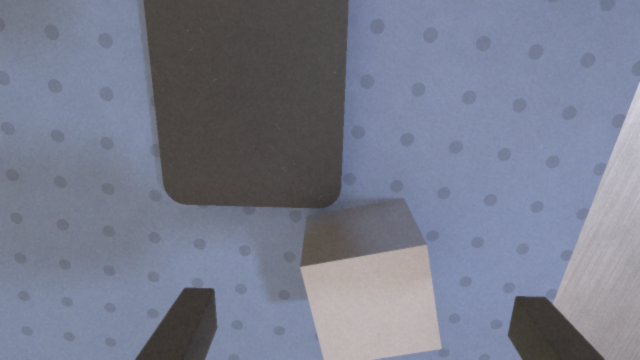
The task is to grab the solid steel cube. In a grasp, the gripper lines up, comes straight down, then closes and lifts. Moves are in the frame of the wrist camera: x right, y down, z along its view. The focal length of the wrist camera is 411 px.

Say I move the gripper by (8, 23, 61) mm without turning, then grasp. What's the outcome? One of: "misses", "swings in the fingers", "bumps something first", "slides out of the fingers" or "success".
slides out of the fingers
